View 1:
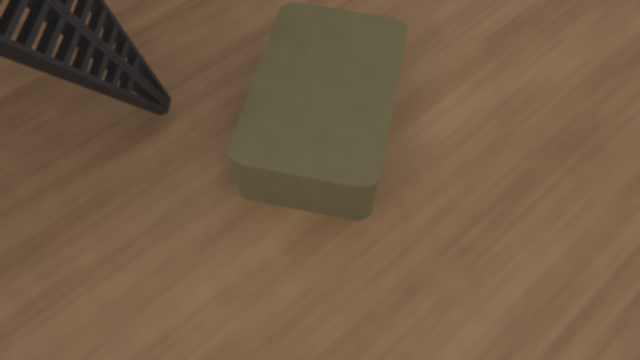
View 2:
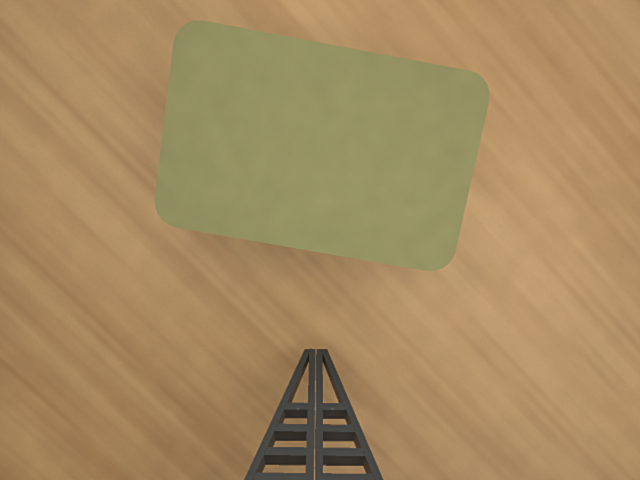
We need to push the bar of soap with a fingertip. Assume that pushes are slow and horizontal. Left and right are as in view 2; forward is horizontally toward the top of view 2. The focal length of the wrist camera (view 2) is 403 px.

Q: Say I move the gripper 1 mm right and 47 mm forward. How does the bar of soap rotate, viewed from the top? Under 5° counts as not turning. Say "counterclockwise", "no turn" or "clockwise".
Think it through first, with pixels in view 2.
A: The push goes from (315, 352) to (318, 204).
In view 2, it goes mostly up.
The center of mass is at (319, 154).
The push's line passes through the center of mass.
Pushing up, through the center of mass, slides it with almost no turn.
Answer: no turn
